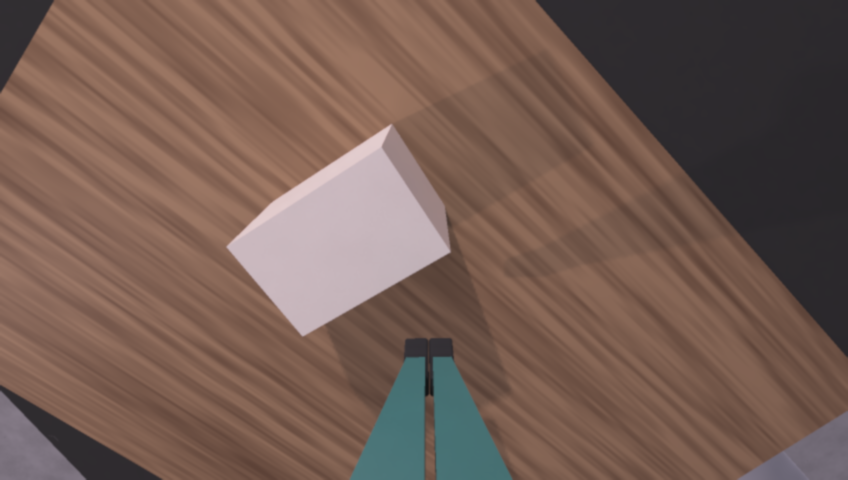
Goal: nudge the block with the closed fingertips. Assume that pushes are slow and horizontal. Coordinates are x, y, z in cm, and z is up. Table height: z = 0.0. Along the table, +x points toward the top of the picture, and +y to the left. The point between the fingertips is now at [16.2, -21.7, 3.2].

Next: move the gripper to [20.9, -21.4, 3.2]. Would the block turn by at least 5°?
Yes.
